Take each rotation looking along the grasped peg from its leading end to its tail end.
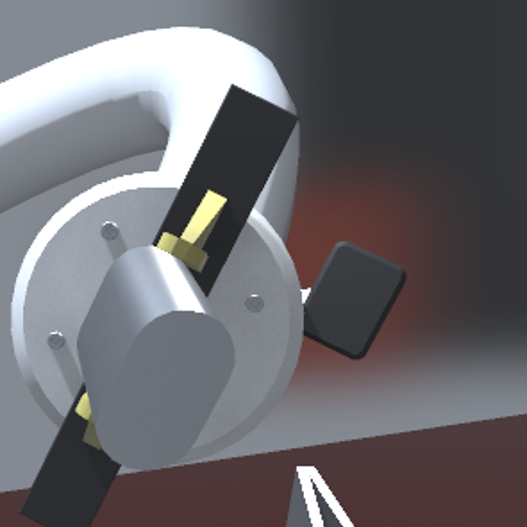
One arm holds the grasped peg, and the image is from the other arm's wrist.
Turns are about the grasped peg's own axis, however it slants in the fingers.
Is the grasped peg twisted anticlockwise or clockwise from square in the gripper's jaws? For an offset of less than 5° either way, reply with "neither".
neither

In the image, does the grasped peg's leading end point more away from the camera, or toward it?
Toward
